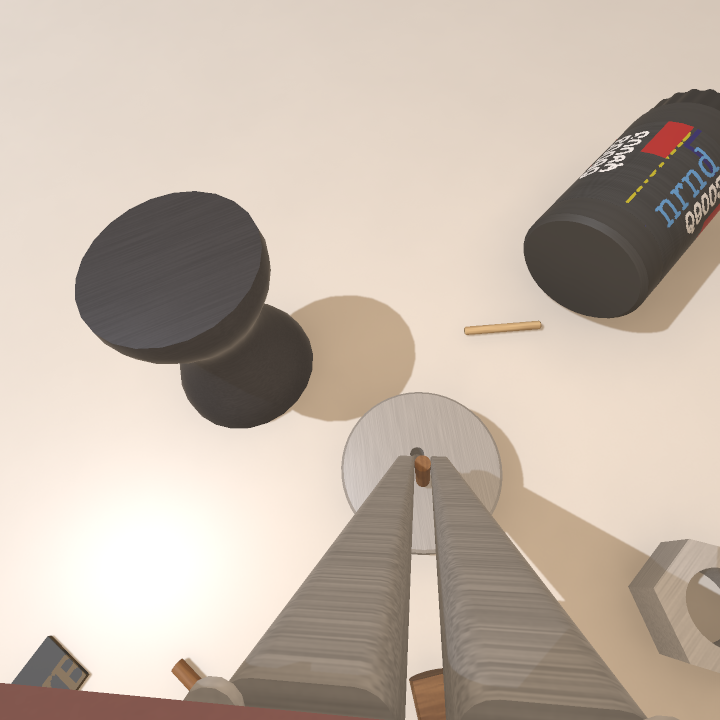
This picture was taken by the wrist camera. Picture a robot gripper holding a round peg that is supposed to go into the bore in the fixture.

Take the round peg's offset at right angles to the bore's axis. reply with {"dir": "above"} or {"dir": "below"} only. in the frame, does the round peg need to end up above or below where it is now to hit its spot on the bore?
{"dir": "above"}
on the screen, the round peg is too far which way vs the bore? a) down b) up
a
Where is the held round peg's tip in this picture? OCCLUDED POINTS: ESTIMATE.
[422, 480]
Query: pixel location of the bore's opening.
[417, 454]
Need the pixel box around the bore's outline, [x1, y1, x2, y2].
[410, 447, 424, 461]
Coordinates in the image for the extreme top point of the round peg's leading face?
[422, 473]
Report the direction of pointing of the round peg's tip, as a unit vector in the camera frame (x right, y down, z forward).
[0.13, 0.42, 0.90]
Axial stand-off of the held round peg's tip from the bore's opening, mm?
Can't tell exactly from nearly end-on: probably 0 to 17 mm. A look from the side would help.
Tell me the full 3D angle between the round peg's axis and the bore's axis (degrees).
1 degree
